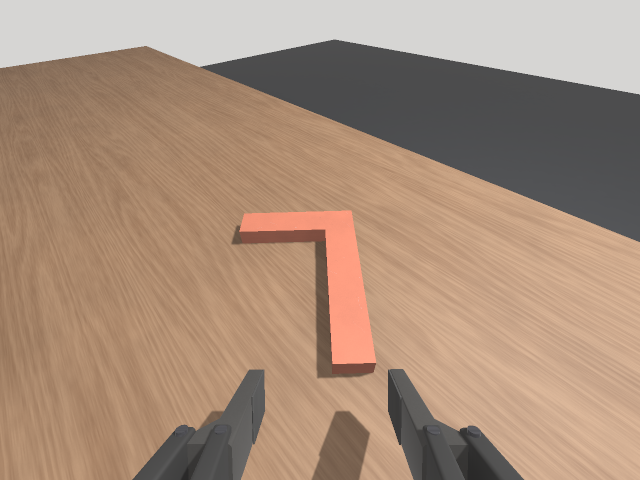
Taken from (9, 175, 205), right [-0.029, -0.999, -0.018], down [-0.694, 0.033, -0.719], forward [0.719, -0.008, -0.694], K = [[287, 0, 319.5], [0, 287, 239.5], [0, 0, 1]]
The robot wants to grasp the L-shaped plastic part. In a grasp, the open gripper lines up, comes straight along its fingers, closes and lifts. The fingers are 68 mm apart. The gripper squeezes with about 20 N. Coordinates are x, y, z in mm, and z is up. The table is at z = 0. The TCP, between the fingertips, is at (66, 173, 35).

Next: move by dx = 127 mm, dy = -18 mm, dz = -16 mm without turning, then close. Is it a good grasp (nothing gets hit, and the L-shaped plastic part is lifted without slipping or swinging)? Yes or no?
Yes
